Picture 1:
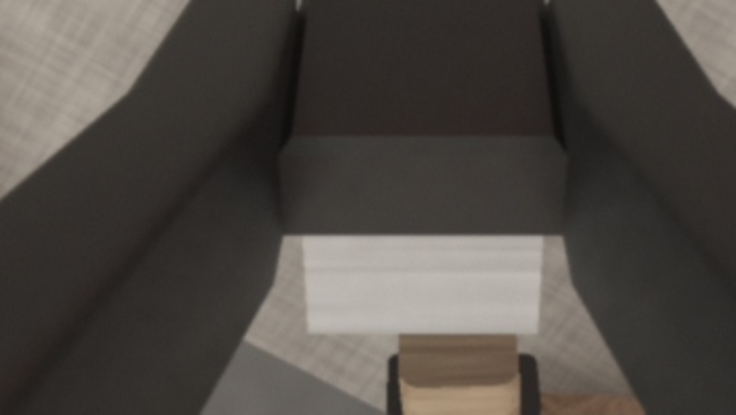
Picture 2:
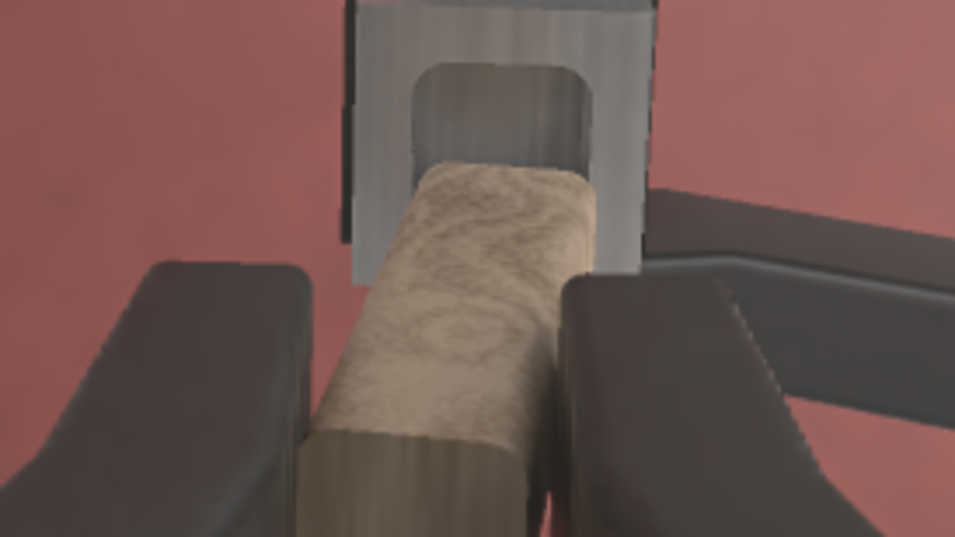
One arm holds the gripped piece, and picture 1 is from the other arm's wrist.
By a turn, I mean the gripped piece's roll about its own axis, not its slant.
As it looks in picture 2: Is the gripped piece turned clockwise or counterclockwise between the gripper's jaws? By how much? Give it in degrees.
0°
